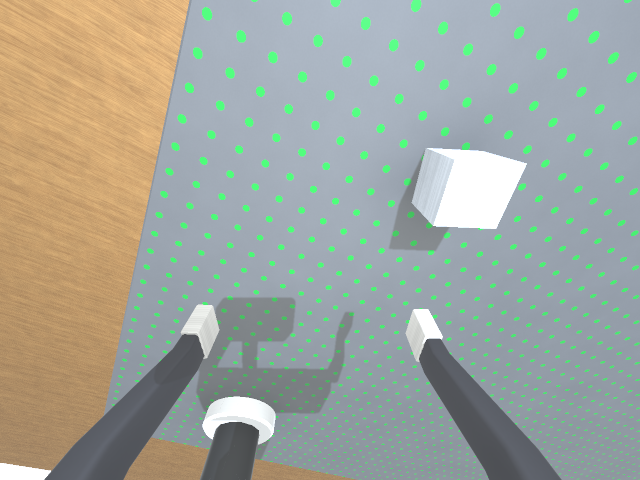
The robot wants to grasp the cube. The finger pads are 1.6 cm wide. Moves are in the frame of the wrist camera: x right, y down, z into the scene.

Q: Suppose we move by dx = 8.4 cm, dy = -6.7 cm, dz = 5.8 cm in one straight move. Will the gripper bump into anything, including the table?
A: Yes

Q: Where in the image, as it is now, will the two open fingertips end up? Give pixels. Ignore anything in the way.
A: [359, 205] and [488, 208]

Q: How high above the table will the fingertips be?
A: -1.0 cm

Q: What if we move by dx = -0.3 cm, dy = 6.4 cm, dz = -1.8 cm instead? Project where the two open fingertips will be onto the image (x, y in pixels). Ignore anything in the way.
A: [191, 476] and [415, 477]

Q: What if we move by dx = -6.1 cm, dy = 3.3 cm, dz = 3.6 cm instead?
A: [149, 349] and [299, 351]

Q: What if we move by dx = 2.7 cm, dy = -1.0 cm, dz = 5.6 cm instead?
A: [284, 279] and [416, 282]

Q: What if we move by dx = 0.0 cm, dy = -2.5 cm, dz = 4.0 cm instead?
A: [242, 262] and [387, 265]
